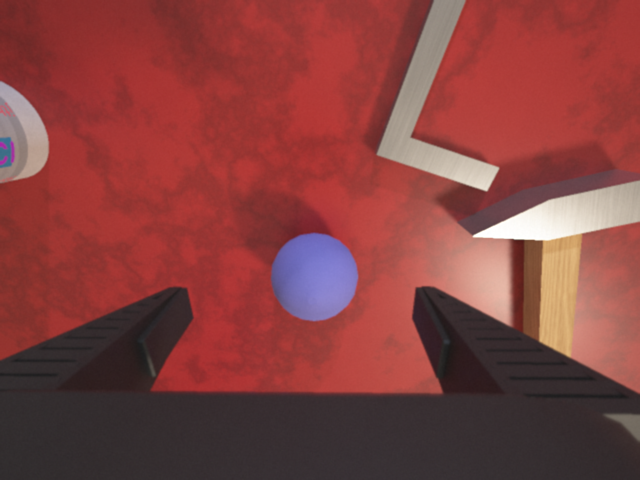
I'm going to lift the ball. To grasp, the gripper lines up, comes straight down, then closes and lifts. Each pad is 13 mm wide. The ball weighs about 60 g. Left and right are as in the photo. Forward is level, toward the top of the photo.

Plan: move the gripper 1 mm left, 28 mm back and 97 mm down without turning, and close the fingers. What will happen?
It's held firmly, and lifts cleanly.
